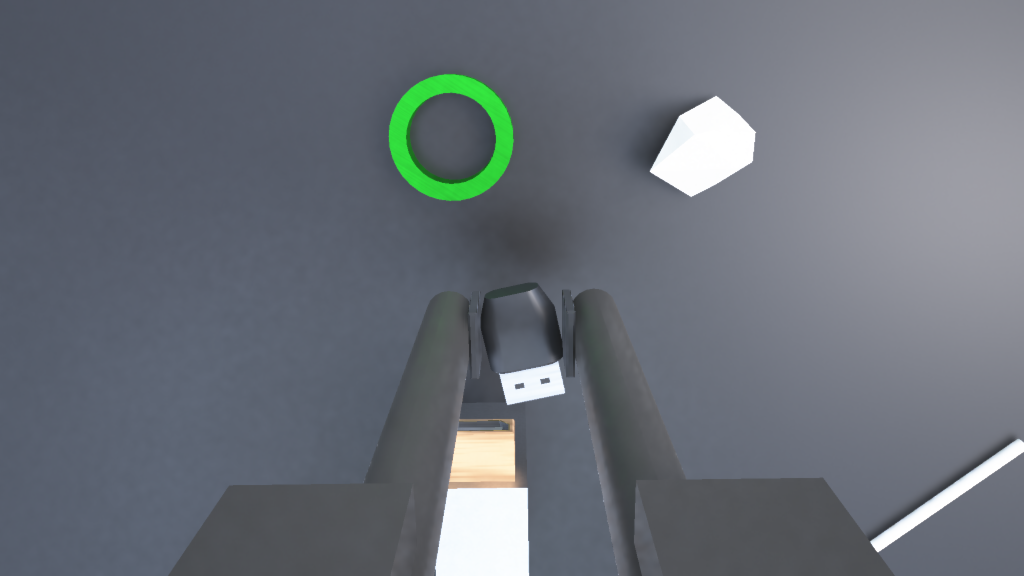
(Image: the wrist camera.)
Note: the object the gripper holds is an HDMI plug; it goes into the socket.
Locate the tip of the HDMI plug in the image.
(536, 395)
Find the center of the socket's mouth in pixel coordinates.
(478, 425)
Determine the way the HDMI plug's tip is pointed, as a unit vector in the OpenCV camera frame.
[0.22, 0.94, 0.27]
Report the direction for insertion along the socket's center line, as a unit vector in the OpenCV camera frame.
[0.02, 0.96, 0.29]
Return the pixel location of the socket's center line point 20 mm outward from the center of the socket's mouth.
(476, 347)
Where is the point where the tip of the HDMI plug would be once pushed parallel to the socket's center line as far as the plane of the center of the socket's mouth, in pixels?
(536, 420)
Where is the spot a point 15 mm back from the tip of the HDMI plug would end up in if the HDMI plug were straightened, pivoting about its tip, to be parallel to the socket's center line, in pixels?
(535, 337)
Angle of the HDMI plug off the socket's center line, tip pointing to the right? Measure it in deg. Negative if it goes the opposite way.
+11.5
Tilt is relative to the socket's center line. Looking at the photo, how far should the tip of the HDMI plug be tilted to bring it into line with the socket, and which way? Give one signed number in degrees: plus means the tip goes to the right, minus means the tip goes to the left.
-11.5°
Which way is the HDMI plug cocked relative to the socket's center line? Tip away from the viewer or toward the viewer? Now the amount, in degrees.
0.9° toward
